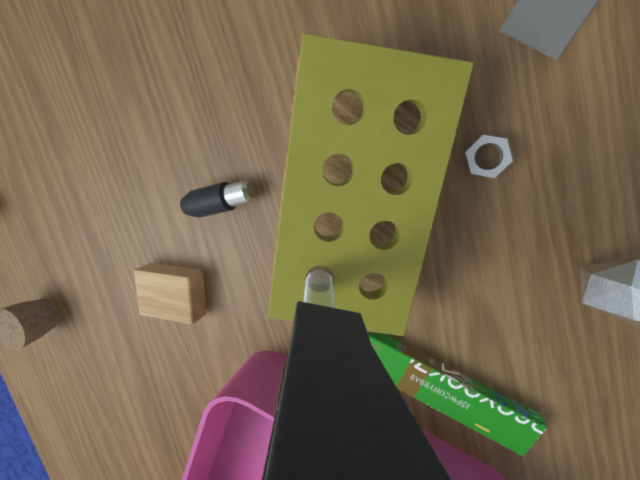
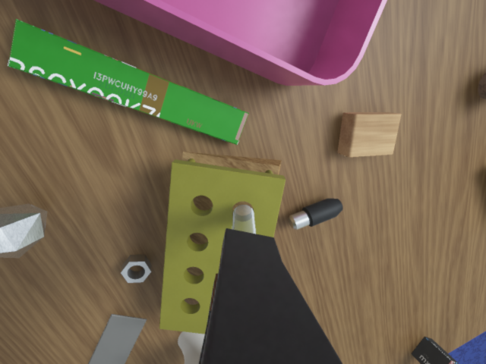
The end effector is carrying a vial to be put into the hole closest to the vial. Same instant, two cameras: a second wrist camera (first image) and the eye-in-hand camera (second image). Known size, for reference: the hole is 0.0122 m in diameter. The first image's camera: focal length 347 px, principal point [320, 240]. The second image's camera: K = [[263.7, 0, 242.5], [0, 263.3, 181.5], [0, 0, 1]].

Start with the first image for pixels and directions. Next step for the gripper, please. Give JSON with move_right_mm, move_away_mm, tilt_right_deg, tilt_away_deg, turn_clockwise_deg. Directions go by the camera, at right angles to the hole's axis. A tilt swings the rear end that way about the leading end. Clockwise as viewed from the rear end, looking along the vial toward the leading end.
{"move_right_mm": 0.4, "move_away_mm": 0.0, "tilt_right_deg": 0, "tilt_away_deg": 0, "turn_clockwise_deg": 0}
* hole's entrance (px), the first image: [320, 279]
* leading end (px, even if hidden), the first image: [319, 281]
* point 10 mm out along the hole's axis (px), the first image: [320, 289]
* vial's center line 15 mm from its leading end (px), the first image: [319, 297]
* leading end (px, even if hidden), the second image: [243, 213]
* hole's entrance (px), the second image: [242, 211]
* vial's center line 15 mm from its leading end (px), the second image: [243, 226]
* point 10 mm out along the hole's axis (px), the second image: [242, 219]
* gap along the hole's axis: 0.2 cm
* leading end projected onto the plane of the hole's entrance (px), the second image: [243, 211]
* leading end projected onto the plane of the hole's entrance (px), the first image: [319, 278]
